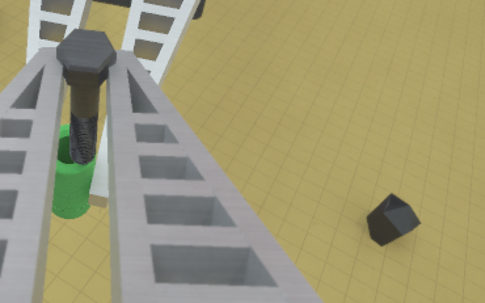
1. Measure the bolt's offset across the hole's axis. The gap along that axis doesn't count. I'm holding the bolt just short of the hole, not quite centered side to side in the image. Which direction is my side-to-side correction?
Leftward.

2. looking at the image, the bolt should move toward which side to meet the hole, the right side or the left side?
the left side

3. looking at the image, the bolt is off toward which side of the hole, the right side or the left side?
the right side

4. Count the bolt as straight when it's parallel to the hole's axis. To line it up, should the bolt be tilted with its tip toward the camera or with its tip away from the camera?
Tilt it 3° with its tip away from the camera.

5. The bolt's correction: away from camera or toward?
Away from the camera.

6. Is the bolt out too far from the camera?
No

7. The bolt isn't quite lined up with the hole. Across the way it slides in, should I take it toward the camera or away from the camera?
away
